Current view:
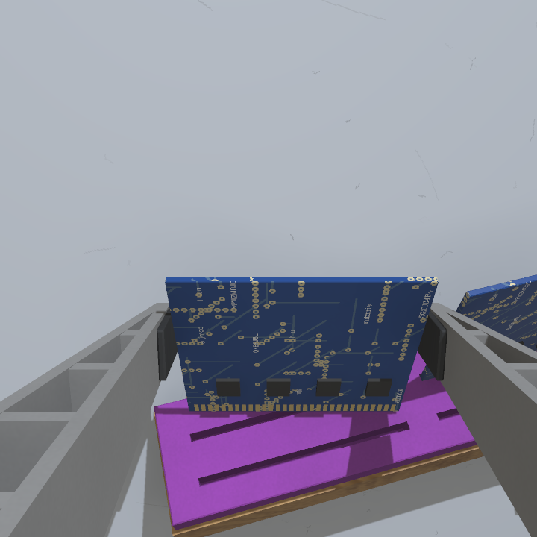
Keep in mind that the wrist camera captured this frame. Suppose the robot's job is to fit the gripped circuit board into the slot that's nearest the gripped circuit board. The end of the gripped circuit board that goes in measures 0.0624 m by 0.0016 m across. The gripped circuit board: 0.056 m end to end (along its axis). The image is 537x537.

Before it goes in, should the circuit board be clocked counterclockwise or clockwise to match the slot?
counterclockwise
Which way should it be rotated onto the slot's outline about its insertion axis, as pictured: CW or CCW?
CCW
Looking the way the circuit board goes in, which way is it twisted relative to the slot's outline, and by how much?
Clockwise, 15°
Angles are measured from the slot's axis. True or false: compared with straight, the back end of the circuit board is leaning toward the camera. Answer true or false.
false
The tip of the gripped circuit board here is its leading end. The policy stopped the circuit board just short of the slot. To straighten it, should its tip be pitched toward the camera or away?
Its tip should be pitched away from the camera.
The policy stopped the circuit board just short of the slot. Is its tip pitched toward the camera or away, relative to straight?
Its tip is pitched toward the camera.
